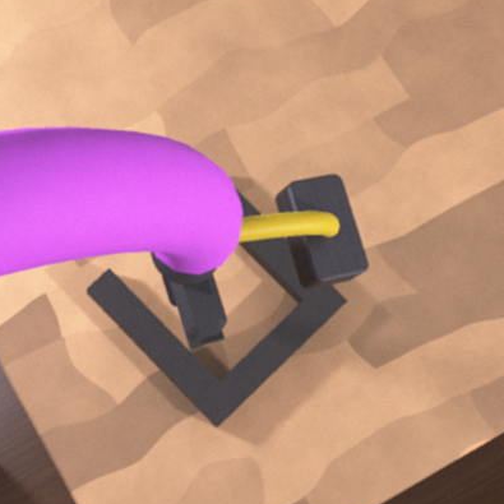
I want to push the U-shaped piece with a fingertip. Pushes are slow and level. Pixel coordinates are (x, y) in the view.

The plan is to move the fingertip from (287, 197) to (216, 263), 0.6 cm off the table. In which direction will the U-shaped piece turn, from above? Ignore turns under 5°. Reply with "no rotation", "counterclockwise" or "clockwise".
counterclockwise
